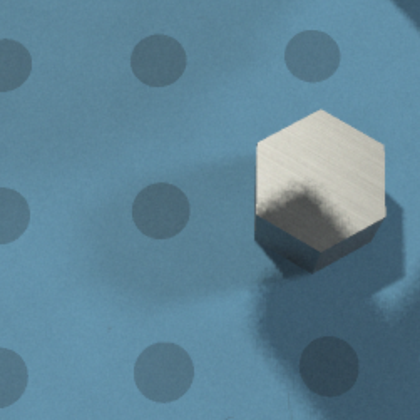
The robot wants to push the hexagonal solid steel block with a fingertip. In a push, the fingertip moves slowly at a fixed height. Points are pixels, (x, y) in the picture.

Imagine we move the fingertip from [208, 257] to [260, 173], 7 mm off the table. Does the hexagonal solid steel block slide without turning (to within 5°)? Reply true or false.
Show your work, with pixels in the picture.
In the picture, it goes mostly up.
The center of mass is at [316, 194]. Projected to the push's height, it's at [313, 202].
The push's line passes left of the center of mass.
Pushing up, left of the center of mass, turns it clockwise.
Answer: false
